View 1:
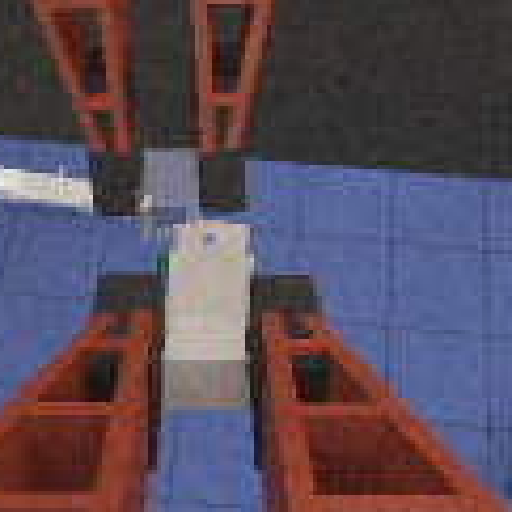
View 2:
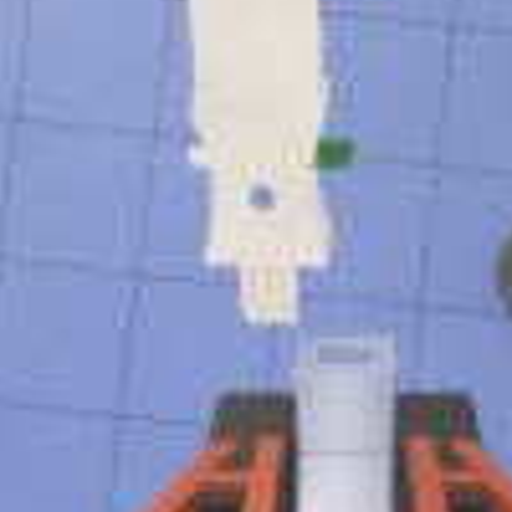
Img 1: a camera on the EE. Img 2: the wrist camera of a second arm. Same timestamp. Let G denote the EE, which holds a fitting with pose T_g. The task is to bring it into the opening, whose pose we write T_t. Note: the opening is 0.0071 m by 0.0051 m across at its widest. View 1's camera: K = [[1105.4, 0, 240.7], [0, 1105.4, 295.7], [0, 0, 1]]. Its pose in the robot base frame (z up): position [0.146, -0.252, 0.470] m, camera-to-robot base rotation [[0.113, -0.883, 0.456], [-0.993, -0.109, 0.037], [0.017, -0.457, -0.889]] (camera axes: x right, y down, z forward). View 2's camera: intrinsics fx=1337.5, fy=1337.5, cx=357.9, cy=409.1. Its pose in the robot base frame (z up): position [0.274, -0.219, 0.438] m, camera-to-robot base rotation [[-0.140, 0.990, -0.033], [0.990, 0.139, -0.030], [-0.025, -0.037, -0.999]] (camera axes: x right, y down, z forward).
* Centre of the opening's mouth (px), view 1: (168,218)
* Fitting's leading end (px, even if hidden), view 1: (210,230)
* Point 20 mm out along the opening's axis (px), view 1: (164,268)
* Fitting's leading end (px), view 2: (272,311)
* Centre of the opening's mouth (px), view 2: (345,353)
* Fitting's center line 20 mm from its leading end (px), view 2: (264,166)
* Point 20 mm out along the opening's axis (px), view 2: (345,197)
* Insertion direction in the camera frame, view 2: [-0.01, 0.88, 0.48]
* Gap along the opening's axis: 5.7 mm
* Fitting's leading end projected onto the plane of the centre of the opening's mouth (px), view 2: (273,354)
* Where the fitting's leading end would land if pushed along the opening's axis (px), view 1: (211,216)
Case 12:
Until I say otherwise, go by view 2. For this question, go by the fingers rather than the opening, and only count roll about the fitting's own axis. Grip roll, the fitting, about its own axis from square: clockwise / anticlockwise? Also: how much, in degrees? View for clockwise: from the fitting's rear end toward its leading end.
Can't tell exactly from this view: somewhere between 27° clockwise and 8° anticlockwise. I'd look again from closer, or from another side.
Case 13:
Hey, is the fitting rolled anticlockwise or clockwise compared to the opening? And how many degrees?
Hard to tell from this view: probably between 18° clockwise and 17° anticlockwise. A closer look or another angle would help.
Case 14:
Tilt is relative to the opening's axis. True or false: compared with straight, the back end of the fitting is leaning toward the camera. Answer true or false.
true
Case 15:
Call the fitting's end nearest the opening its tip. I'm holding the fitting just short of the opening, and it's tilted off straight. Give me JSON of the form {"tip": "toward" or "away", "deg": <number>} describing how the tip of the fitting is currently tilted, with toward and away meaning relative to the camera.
{"tip": "away", "deg": 13}
